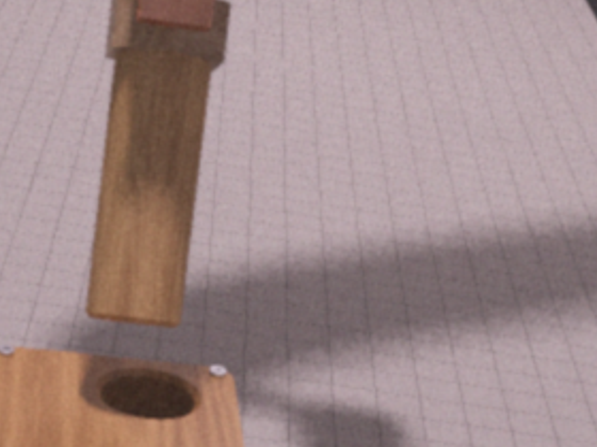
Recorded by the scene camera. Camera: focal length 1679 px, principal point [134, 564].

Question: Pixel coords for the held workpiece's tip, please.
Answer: [132, 322]
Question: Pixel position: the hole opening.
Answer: [148, 393]
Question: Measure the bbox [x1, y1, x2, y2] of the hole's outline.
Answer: [101, 370, 195, 416]
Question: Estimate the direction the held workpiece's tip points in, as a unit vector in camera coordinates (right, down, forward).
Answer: [-0.12, 0.98, 0.13]
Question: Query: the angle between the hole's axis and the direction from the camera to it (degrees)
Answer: 62
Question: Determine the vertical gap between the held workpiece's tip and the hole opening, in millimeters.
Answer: 25.6
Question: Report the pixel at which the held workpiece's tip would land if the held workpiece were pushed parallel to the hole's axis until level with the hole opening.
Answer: [122, 392]
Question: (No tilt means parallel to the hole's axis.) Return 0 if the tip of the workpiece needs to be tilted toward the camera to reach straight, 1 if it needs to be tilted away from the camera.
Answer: 1
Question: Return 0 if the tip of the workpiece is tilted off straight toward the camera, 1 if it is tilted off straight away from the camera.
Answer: 0
